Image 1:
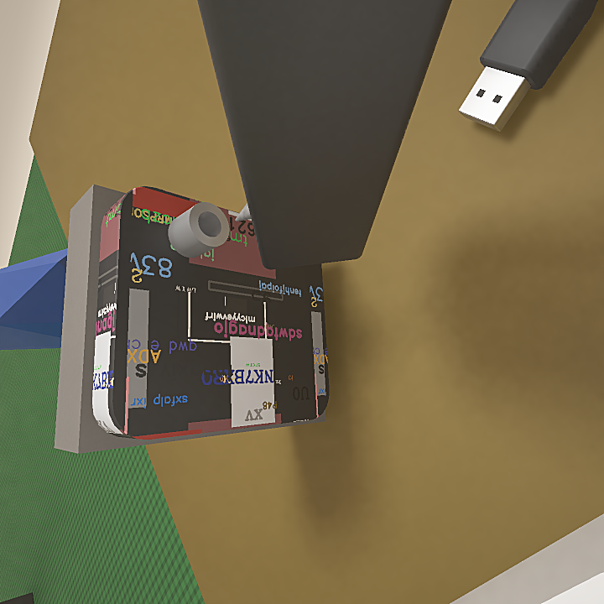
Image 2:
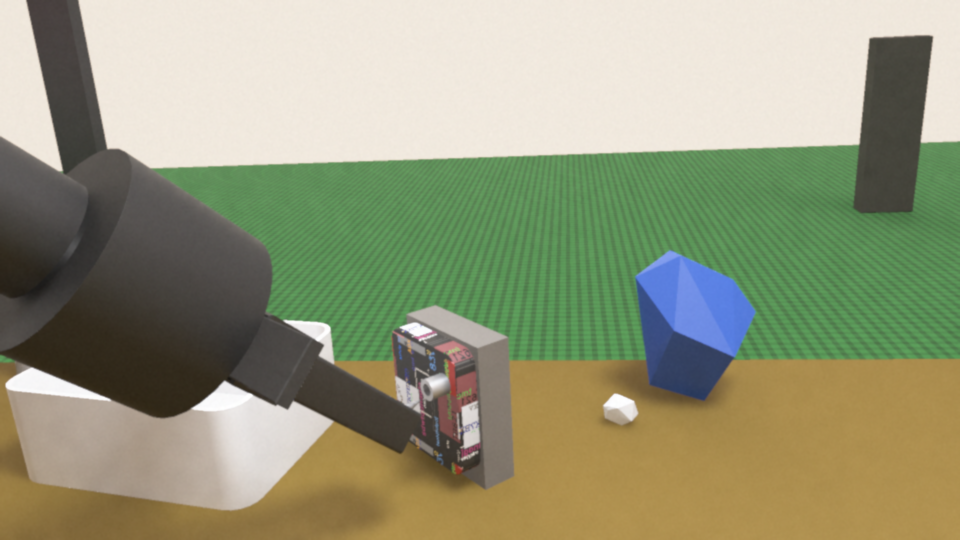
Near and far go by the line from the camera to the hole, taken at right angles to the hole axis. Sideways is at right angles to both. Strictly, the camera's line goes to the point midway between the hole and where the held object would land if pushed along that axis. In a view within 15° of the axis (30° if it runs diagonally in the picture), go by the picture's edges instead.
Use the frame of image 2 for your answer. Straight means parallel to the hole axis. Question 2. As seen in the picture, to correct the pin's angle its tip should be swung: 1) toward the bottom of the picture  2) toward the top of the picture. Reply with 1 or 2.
1
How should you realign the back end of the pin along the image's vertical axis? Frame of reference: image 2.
Tilt it up
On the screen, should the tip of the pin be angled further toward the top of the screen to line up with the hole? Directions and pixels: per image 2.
No
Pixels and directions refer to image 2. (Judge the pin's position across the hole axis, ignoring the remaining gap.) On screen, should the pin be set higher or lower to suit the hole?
higher
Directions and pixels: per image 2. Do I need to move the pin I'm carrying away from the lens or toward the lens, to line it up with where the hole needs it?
I need to move it toward the lens.
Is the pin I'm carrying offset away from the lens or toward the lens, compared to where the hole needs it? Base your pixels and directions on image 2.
It's offset away from the lens.
